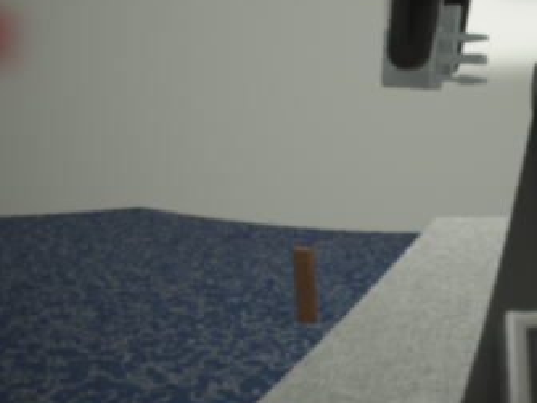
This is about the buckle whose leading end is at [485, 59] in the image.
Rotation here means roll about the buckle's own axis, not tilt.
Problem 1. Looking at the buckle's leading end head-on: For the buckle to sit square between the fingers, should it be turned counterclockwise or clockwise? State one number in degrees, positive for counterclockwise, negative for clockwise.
-7

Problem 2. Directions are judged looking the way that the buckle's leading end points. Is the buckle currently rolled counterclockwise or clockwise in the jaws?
Clockwise
